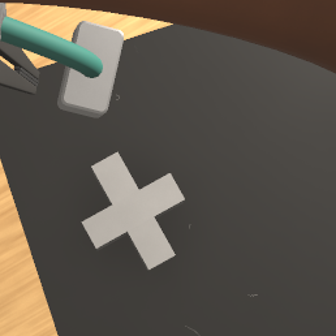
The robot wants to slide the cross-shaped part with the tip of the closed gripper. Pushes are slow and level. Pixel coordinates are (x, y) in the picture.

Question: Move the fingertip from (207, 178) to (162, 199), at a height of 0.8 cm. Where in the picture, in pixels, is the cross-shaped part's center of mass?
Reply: (133, 212)

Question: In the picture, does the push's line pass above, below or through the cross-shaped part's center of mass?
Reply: Through it

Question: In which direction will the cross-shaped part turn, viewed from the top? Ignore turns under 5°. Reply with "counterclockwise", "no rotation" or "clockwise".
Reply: no rotation
